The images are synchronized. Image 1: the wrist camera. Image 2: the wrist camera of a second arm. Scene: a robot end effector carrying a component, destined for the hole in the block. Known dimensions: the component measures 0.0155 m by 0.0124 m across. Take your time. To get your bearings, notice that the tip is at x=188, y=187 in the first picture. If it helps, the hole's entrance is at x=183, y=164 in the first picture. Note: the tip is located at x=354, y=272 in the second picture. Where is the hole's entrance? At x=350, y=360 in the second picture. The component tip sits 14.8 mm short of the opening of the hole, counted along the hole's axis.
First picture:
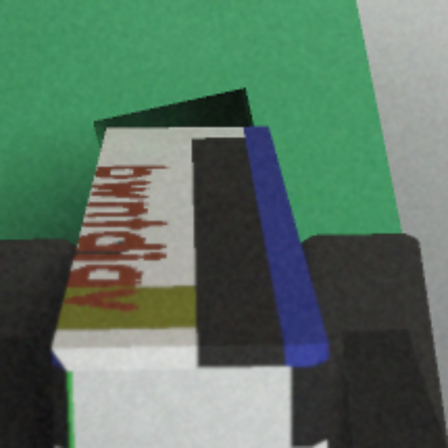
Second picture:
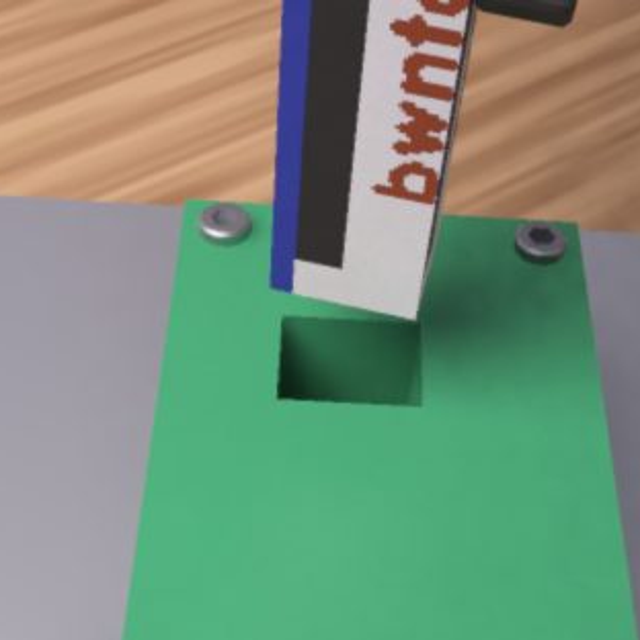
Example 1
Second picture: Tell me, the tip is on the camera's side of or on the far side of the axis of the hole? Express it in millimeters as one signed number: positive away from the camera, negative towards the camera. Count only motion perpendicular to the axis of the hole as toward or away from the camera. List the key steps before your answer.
The second picture: tip at x=354, y=272, hole at x=350, y=360
The first picture: tip at x=188, y=187, hole at x=183, y=164
Let g be the gap along the axis, d the offset away from the second picture's camera, and s the offset to the right in the second picture
s ≈ -0.5 mm
In the second picture it looks 9.4 mm out along the axis: 0.69 g + 0.72 d = 9.4
In the first picture it looks 2.2 mm out along the axis: 0.23 g + 0.97 d + 0.1 s = 2.2
Solving: g = 14.9 mm, d = -1.2 mm
=> -1.2
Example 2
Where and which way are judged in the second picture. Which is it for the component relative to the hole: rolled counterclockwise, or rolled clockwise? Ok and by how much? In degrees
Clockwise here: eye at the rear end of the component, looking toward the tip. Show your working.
Across its tip, its midline runs from x=292, y=258 to x=416, y=285
Matched to the hole, that would run from x=290, y=267 to x=417, y=276
So it's rolled about 12° clockwise
=> clockwise, 12°
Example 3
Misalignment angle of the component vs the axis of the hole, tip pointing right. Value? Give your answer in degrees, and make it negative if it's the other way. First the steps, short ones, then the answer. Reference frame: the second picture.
Tip at x=354, y=272
20 mm back along its center line: x=372, y=114
If it were straight, that would be at x=368, y=114
The difference has a component of 3.8 px right
At about 10.55 px/mm, that's 3.8 / 10.55 = 0.4 mm
Its rear end leans asin(0.4 / 20) = 1° that way, so its tip points left
=> -1
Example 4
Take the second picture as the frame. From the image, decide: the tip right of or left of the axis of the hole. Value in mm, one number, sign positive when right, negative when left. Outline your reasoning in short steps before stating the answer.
Tip at x=354, y=272, hole at x=350, y=360
Gap along the axis ≈ 14.8 mm
Pushed straight in, it lands at x=345, y=367
Its miss has a component of 4.2 px left
Scale that way ≈ 8.58 px/mm
Offset = 4.2 / 8.58 = 0.5 mm
=> -0.5
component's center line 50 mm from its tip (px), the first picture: x=191, y=393
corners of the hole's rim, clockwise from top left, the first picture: x=93, y=121, x=245, y=87, x=271, y=206, x=121, y=240
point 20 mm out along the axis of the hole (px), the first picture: x=186, y=214
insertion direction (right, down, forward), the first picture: [-0.05, -0.21, 0.98]
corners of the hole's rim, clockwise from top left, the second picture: x=281, y=315, x=420, y=323, x=422, y=407, x=276, y=399
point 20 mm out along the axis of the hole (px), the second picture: x=362, y=227
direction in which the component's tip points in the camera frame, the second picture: [-0.08, 0.62, 0.78]
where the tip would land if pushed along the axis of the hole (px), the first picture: x=185, y=153
